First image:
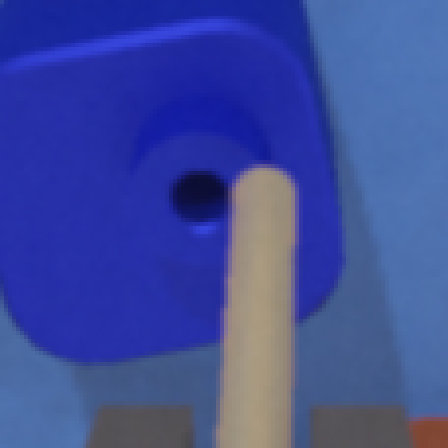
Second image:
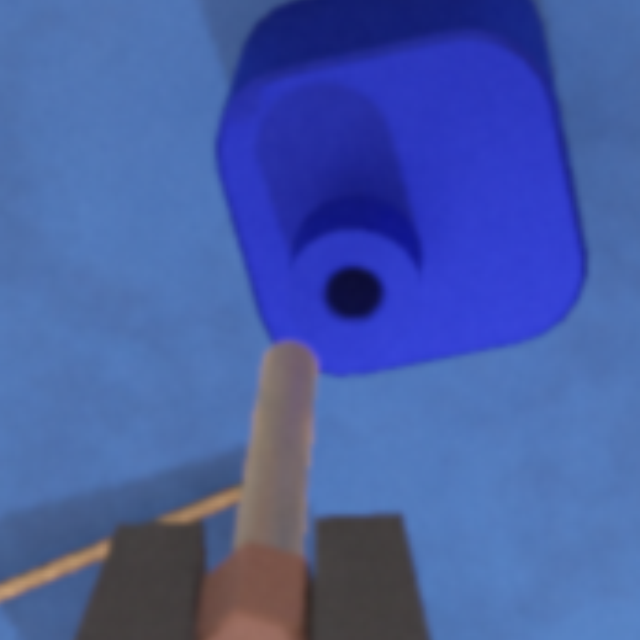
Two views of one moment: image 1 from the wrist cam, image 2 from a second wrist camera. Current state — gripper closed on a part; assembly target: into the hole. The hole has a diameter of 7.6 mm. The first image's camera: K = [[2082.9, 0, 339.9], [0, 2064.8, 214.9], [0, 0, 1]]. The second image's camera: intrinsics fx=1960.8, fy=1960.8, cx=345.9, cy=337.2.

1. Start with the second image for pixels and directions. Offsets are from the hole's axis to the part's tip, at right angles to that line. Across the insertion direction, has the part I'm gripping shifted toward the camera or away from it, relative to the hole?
It has shifted away from the camera.
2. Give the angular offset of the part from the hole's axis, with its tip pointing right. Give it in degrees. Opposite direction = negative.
-0.9
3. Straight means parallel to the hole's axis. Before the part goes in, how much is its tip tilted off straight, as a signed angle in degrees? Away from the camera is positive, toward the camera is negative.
+5.1°
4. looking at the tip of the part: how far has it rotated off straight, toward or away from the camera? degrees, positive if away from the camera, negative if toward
+5.1°
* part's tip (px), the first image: (264, 192)
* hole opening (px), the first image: (200, 200)
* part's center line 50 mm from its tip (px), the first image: (254, 440)
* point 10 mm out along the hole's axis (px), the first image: (198, 234)
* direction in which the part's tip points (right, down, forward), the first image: [-0.01, -0.50, 0.87]
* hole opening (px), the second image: (353, 294)
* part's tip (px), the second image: (290, 365)
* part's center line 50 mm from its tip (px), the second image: (269, 538)
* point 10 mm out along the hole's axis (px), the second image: (350, 326)
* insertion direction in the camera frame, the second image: [0.04, -0.42, 0.90]
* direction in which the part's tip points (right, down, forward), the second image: [0.02, -0.35, 0.94]
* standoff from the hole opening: 9.9 mm
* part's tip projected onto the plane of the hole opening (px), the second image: (295, 333)
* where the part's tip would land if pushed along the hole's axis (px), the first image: (263, 159)
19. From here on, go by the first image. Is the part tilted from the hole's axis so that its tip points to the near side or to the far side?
near side
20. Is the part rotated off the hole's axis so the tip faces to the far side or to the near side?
near side
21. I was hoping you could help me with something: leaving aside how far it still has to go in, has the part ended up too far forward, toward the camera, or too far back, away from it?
forward
